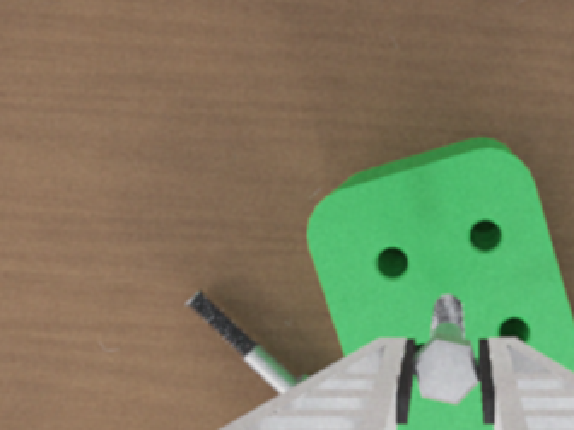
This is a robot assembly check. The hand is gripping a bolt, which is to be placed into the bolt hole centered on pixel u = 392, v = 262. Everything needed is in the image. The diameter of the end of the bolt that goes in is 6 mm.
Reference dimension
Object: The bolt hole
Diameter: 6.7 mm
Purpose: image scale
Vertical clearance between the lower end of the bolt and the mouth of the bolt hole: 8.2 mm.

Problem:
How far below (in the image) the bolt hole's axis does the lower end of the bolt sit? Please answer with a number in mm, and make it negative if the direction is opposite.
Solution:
+7

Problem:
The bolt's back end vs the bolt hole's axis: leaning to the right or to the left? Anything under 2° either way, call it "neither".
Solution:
neither

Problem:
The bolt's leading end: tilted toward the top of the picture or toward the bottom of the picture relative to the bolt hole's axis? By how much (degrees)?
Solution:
0°

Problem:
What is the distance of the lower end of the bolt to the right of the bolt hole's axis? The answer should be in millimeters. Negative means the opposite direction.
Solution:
+11

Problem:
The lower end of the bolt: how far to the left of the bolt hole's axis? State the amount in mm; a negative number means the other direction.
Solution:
-11

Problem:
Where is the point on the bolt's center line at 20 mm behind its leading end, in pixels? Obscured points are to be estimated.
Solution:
[447, 337]

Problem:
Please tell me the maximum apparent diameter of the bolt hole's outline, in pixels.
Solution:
33 px

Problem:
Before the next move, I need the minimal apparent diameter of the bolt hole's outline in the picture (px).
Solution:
32 px

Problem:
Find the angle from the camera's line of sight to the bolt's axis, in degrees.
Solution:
15°

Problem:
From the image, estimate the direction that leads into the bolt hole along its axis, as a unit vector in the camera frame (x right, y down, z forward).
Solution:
[0.00, -0.16, 0.99]

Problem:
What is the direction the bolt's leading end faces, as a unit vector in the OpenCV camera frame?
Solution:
[0.00, -0.16, 0.99]

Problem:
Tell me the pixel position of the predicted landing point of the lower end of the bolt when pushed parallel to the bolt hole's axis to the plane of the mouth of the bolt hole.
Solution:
[448, 298]

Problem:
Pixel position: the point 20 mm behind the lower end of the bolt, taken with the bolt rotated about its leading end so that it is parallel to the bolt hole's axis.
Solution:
[447, 337]
